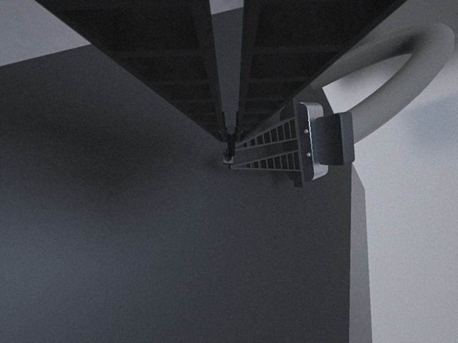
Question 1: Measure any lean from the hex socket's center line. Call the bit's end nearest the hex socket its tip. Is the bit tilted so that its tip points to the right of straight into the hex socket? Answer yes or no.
yes

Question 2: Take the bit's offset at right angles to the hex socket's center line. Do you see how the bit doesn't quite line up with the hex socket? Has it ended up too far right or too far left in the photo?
It's ended up too far right.

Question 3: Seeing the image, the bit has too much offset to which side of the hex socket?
The right

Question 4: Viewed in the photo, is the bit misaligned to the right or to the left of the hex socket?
Right

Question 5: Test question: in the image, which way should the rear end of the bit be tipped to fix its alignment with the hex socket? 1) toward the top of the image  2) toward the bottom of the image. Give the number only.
2

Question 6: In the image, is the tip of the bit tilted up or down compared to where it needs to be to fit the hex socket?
down

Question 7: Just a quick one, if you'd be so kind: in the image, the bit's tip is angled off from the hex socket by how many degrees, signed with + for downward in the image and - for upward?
+7°

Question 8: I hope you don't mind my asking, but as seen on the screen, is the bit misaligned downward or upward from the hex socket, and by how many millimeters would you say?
Upward, 3.9 mm

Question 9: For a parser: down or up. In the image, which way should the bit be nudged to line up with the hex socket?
down

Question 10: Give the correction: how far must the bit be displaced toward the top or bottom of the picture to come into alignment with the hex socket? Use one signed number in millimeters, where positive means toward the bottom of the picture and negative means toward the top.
+3.9 mm
